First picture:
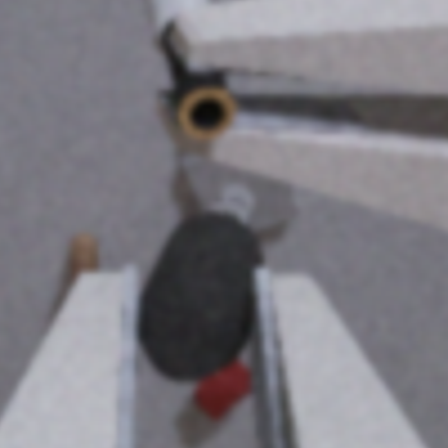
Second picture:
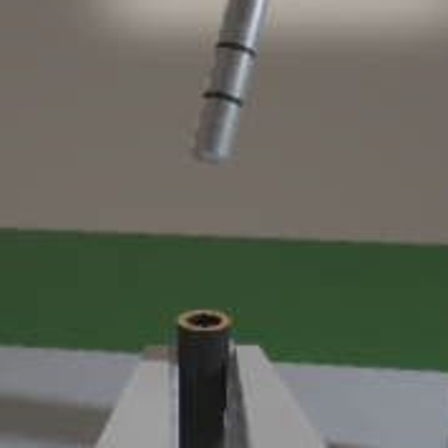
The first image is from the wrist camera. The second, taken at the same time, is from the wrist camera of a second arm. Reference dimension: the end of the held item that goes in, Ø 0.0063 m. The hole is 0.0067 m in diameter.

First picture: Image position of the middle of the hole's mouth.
[207, 114]
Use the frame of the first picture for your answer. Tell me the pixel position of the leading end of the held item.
[233, 202]
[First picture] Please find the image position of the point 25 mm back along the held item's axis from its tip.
[217, 249]
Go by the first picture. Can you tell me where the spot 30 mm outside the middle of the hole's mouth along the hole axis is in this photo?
[234, 209]
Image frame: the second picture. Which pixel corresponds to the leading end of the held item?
[207, 161]
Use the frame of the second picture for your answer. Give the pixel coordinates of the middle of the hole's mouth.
[203, 320]
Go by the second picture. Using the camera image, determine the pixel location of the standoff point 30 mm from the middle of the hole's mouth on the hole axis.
[207, 148]
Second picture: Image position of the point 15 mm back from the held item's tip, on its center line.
[231, 66]
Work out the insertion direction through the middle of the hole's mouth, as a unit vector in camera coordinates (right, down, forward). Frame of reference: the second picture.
[0.00, 0.89, 0.46]
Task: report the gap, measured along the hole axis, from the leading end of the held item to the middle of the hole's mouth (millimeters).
28.0 mm
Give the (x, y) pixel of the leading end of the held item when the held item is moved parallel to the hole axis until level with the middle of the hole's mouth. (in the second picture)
[203, 320]
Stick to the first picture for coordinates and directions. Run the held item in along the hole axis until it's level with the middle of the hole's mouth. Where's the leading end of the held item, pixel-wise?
[208, 114]
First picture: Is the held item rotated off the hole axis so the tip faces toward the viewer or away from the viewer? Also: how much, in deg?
away, 21°
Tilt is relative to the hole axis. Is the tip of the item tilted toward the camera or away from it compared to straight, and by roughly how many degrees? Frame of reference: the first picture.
Away from the camera, 21°
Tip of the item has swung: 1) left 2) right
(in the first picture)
2
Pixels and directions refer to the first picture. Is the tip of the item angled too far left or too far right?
Too far right
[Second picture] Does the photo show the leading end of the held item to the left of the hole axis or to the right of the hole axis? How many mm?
0.0 mm
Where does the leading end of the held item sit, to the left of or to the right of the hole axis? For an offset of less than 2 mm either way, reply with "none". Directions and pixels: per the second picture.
none
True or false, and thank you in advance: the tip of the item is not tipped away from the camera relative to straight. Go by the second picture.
True
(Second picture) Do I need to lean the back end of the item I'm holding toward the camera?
Yes.
